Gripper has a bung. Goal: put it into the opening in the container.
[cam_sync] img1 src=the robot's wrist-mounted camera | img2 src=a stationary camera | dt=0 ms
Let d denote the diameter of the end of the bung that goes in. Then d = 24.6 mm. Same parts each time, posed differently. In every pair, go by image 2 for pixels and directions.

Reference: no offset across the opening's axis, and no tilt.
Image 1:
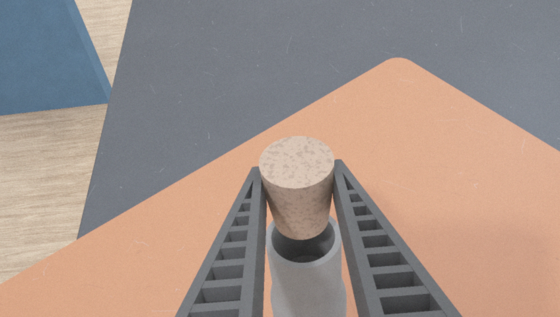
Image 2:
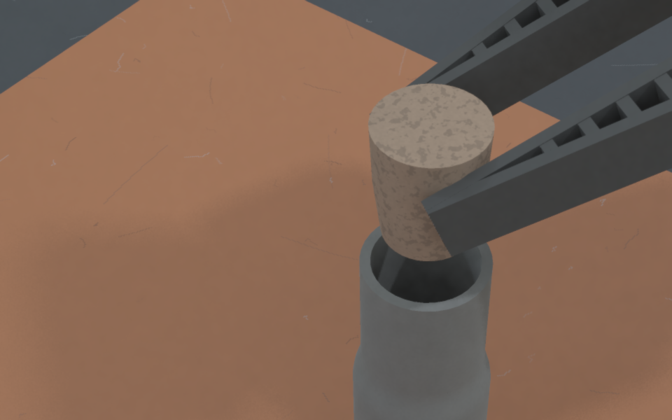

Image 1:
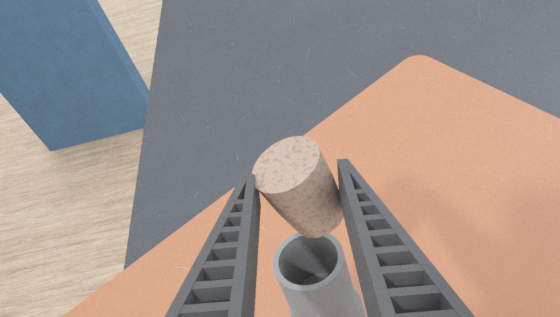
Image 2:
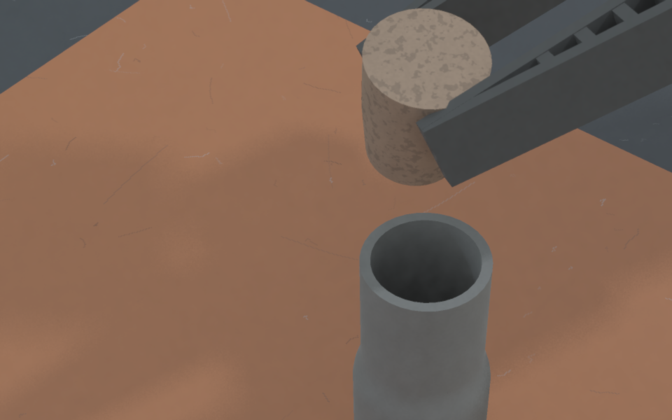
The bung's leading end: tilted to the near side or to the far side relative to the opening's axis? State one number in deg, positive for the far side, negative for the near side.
11
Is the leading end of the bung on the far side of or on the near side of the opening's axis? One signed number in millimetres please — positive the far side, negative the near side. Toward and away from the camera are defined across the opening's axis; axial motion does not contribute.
9
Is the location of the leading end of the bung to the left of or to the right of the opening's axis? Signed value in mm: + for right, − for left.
-4
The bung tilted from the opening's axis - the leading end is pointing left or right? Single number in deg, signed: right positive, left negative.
-5
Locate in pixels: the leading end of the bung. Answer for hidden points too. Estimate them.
x=412, y=146

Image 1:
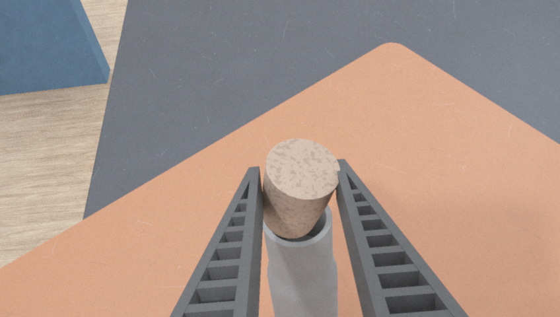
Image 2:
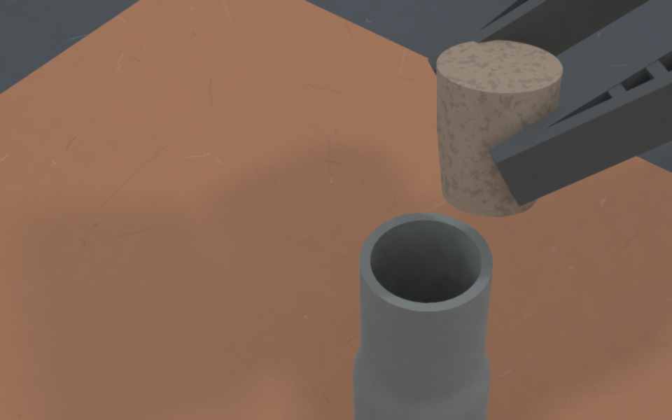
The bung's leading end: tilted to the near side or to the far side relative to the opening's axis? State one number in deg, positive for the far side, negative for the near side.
-15
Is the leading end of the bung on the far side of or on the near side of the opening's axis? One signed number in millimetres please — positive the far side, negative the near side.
4
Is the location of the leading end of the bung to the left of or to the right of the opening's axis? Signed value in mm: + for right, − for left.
13
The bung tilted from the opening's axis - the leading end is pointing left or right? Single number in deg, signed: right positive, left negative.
0
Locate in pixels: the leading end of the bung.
x=489, y=192

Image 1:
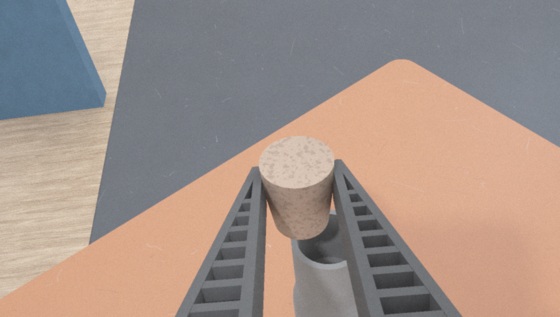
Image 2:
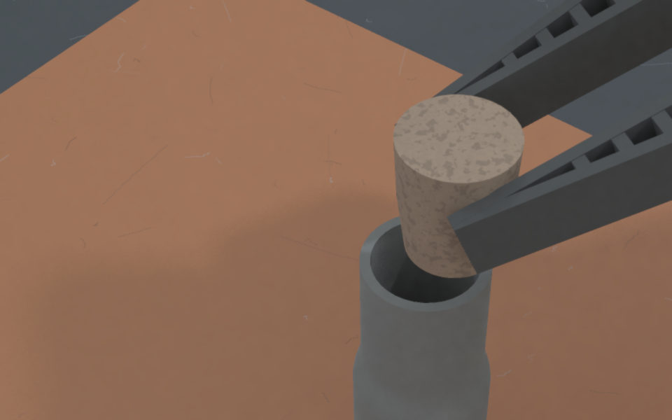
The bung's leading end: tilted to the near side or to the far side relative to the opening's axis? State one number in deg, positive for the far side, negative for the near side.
0
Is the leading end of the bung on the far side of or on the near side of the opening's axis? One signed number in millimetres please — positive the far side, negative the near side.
-9
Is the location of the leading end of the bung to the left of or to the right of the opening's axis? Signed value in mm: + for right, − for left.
6
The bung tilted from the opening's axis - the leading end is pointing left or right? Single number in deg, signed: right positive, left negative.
0
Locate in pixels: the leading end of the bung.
x=452, y=241

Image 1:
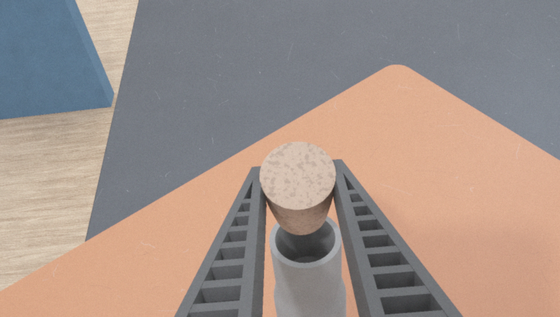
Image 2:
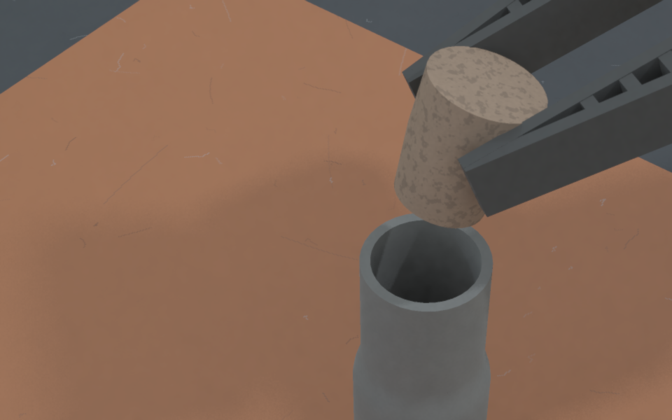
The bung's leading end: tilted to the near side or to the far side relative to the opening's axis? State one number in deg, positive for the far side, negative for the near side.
-8
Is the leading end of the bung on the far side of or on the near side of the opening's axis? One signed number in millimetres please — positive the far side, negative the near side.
0
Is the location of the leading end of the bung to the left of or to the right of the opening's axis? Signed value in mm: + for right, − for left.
2
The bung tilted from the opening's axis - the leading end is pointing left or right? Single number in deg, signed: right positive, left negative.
-16
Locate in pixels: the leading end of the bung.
x=439, y=195

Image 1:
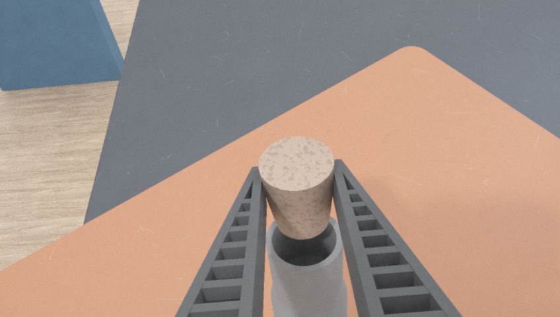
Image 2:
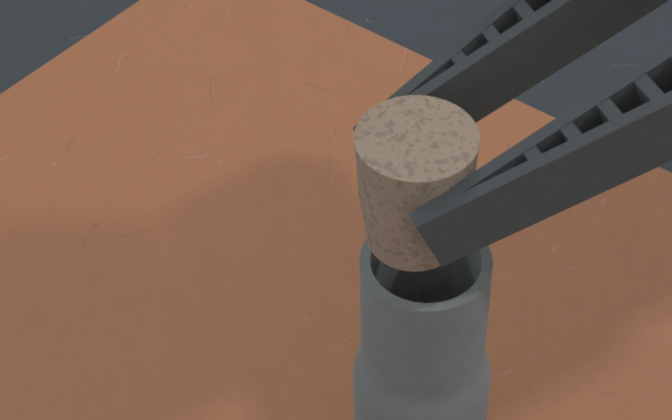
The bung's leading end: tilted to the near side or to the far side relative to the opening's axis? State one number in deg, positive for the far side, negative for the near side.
1
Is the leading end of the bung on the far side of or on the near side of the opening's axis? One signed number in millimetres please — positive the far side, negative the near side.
-1
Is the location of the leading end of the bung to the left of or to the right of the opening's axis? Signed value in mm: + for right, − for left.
-3
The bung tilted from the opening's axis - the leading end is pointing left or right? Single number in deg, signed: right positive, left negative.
0
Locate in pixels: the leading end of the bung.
x=413, y=236
